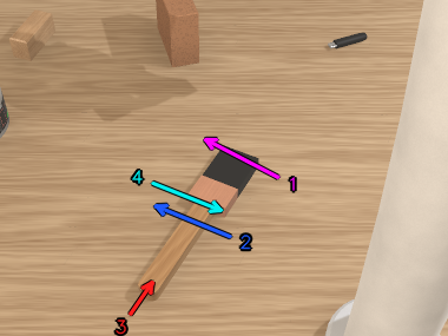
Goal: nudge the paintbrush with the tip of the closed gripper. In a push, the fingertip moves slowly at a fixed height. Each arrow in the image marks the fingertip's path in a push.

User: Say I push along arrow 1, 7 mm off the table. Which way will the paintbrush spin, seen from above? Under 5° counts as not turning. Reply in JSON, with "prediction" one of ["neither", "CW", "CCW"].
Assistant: {"prediction": "CCW"}

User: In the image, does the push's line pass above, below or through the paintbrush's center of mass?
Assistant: Above it

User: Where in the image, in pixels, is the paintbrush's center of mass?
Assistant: [204, 209]

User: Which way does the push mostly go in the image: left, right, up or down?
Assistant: left

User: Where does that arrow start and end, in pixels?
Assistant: From [277, 177] to [205, 139]
